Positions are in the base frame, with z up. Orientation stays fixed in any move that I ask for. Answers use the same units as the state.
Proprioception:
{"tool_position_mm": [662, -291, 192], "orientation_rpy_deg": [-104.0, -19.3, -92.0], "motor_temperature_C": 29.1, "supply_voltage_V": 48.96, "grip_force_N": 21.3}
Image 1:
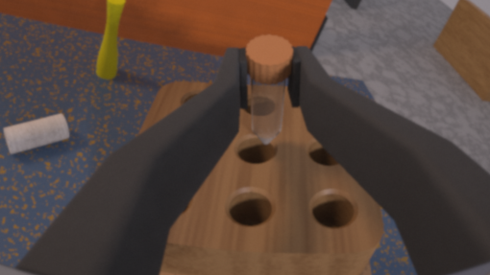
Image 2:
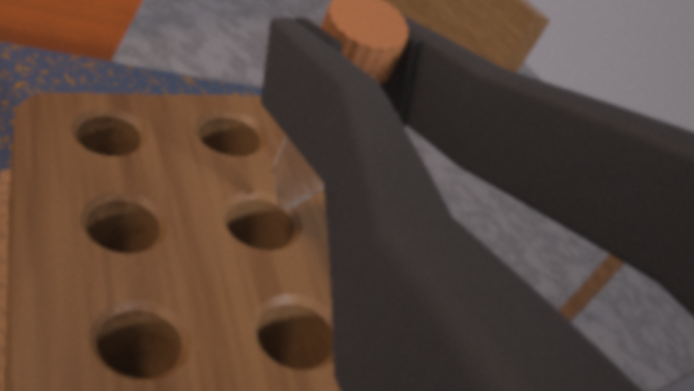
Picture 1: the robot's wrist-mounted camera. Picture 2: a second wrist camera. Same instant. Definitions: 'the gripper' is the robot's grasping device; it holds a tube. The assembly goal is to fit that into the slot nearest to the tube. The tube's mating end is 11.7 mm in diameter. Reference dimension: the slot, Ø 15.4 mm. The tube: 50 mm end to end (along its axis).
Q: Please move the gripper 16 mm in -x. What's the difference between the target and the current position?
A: [-16, 0, 0]
